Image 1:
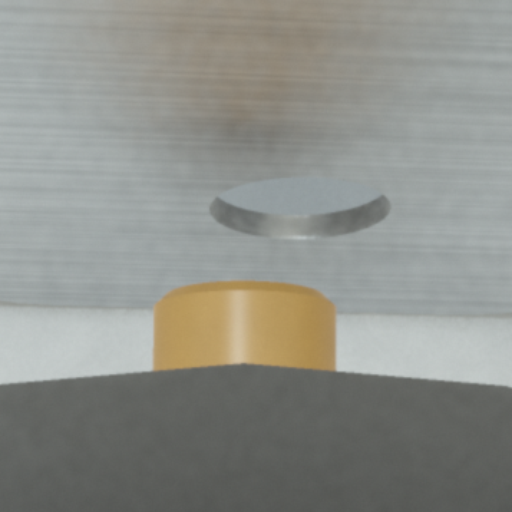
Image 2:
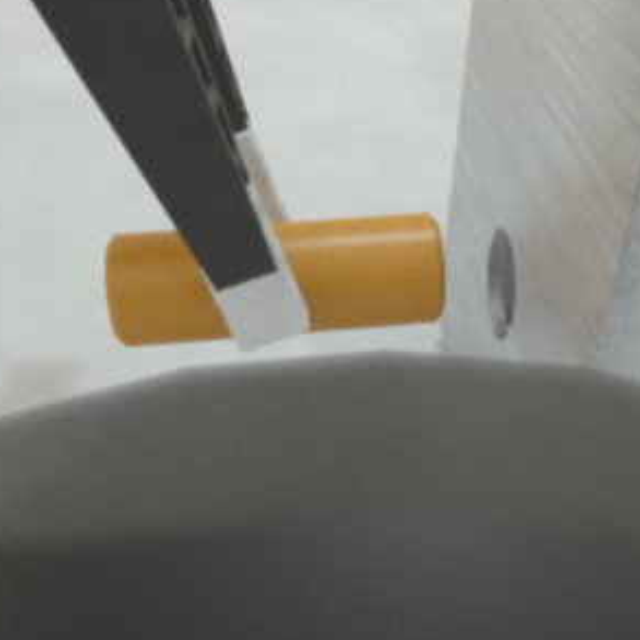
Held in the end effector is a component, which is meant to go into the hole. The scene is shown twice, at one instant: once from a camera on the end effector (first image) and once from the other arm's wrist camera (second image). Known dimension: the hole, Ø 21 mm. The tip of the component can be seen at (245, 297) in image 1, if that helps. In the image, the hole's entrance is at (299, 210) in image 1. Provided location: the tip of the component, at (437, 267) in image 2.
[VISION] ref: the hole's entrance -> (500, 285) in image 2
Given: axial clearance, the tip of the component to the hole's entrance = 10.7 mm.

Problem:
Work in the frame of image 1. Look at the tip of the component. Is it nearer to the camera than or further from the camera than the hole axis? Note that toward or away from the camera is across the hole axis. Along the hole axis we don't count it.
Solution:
Nearer
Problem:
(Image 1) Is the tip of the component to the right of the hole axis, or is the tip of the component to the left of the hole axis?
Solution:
Left
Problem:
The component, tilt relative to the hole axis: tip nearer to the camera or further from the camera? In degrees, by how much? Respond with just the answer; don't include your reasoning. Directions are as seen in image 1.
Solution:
Nearer, 4 deg
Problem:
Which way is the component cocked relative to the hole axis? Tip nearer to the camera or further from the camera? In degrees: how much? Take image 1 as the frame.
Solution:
Nearer, 4 deg
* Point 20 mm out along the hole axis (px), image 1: (301, 378)
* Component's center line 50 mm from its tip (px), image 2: (167, 287)
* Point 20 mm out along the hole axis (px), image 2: (392, 286)
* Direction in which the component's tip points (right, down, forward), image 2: [0.99, -0.08, 0.09]
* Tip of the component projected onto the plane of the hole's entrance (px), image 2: (493, 266)
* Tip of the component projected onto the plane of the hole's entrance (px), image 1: (245, 208)
